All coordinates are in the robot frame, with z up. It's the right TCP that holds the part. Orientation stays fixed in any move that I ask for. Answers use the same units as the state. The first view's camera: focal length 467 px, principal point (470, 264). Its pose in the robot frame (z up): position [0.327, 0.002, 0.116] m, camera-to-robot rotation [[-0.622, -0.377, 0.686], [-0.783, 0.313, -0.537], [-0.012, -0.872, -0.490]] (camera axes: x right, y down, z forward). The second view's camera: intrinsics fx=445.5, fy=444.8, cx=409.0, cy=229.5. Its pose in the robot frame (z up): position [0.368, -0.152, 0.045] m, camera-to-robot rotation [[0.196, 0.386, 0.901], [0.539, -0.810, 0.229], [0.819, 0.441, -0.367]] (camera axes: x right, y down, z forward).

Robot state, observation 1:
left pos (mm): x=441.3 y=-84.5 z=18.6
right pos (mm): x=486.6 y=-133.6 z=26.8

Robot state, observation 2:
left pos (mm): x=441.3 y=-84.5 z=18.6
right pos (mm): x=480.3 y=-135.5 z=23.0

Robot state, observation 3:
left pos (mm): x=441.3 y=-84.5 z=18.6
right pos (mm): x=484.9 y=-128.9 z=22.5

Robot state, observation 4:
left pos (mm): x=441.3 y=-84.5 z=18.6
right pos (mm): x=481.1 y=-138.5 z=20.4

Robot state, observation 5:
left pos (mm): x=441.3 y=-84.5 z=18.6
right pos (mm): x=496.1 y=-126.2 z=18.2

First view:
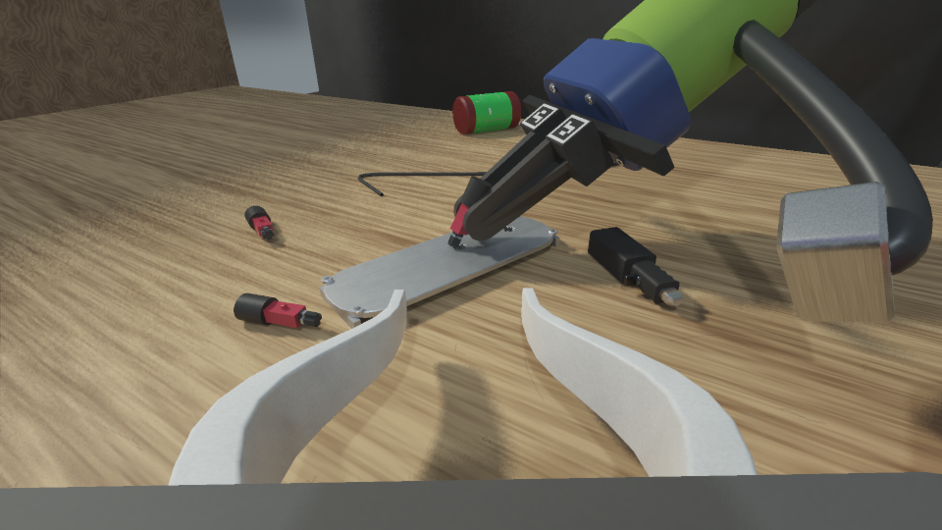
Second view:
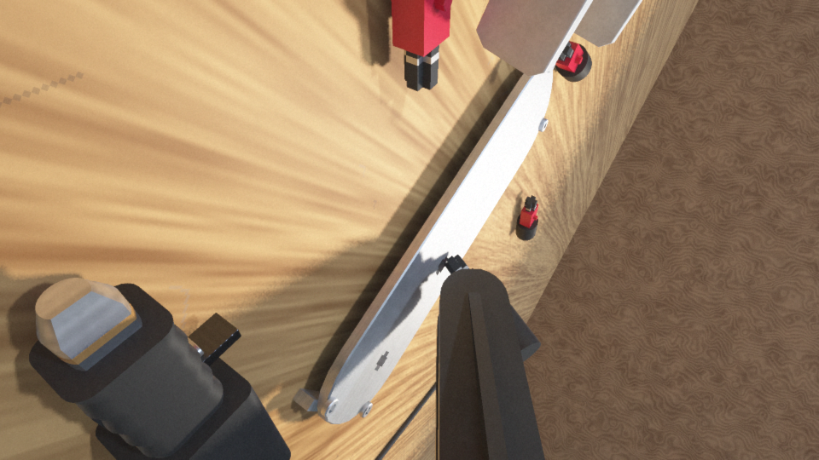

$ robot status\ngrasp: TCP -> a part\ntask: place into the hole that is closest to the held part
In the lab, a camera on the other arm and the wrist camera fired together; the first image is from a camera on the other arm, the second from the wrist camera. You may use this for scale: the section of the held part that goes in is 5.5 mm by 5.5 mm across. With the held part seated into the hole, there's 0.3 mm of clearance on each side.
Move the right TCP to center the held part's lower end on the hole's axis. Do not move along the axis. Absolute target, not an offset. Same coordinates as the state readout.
x=494.5 y=-129.6 z=18.2
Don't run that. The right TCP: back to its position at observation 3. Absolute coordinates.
x=484.9 y=-128.9 z=22.5
